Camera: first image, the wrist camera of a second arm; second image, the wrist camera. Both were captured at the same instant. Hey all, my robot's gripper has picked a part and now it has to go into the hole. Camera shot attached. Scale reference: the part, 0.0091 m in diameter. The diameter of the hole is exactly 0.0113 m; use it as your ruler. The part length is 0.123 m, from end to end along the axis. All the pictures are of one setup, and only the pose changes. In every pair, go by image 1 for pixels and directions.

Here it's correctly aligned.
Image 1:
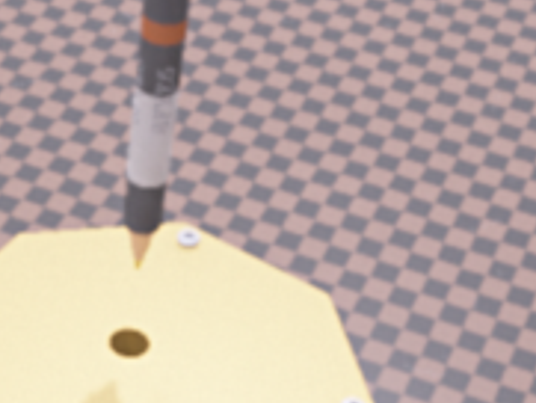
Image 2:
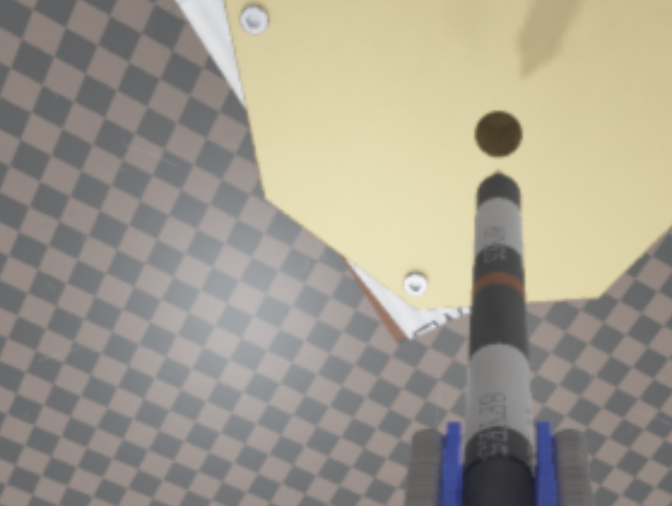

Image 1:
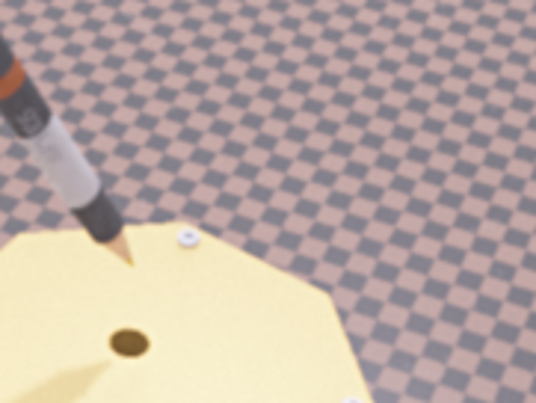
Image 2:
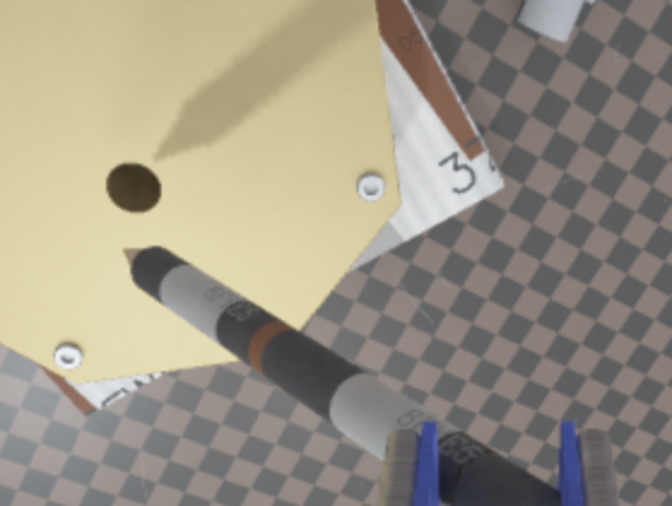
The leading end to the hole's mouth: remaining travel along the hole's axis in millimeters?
21 mm

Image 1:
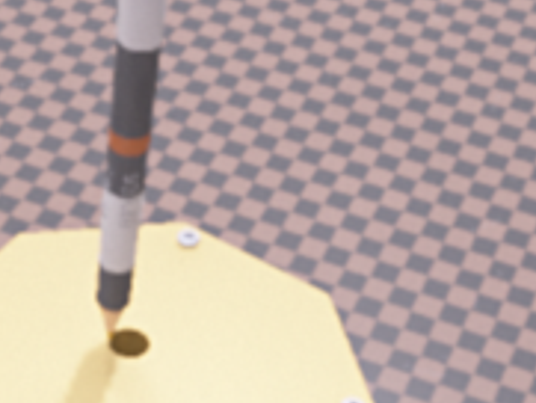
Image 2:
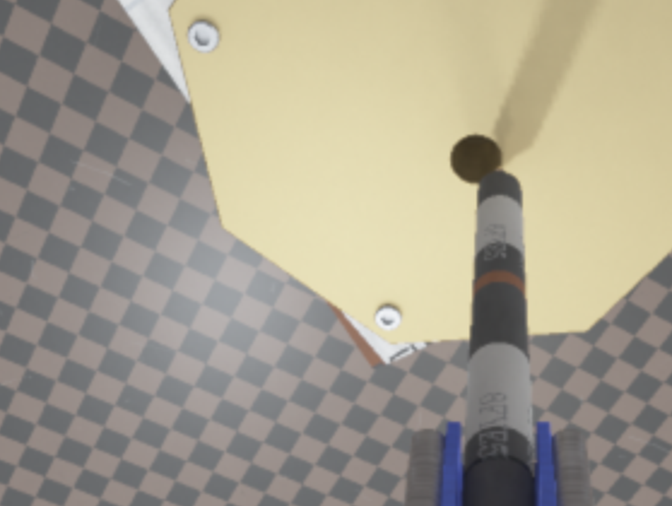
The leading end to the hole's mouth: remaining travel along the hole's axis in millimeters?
0 mm

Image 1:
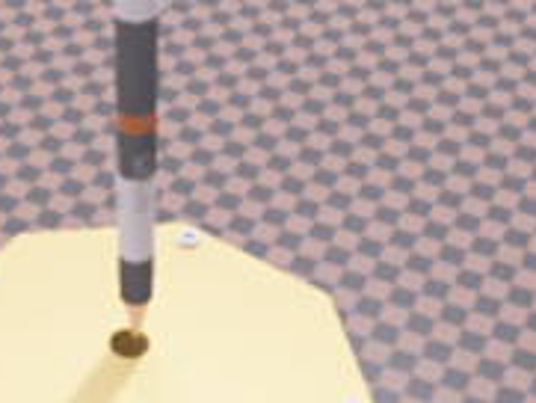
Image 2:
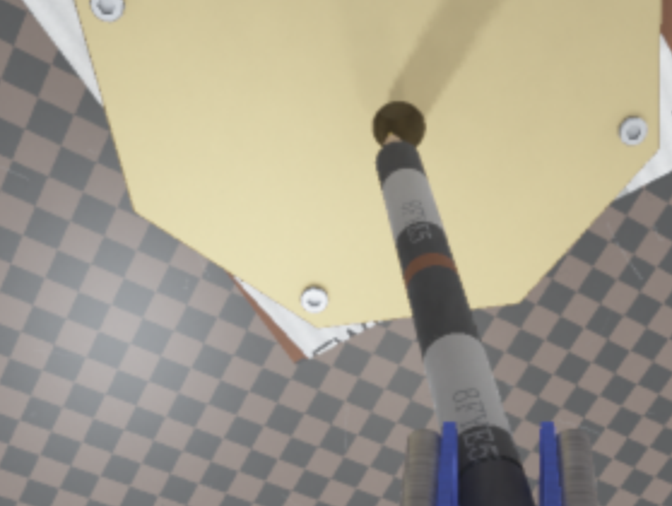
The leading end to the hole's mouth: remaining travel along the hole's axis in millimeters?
1 mm

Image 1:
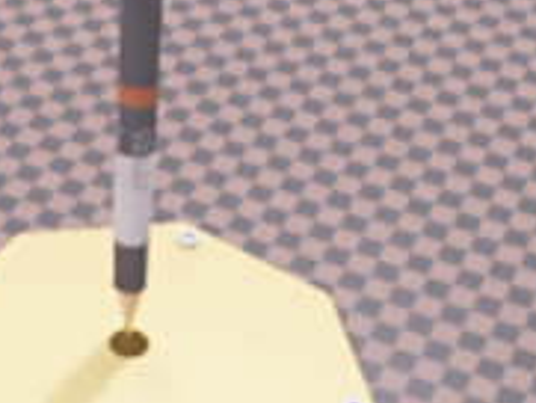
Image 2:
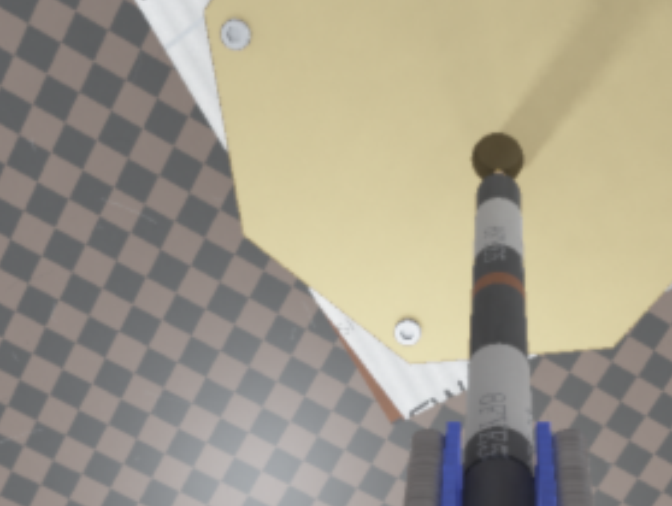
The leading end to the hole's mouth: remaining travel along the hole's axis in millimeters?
1 mm
